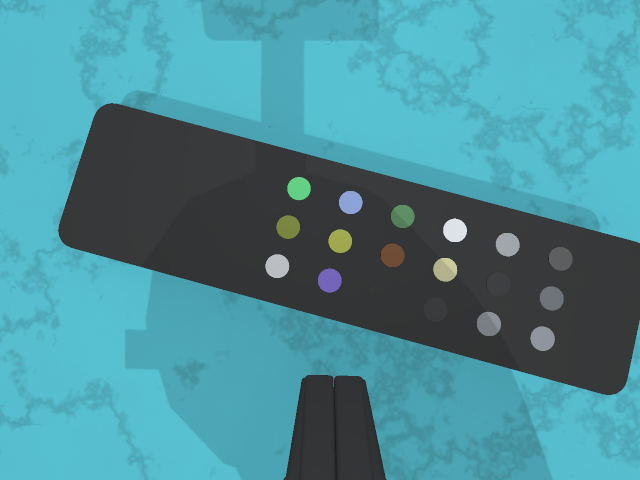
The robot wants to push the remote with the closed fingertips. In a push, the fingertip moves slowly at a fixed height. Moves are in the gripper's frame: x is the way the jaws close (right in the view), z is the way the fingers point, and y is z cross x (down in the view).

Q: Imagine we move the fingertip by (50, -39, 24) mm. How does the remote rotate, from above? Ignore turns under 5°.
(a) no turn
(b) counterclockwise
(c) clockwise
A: b

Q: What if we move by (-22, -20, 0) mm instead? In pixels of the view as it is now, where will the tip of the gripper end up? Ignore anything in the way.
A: (257, 351)
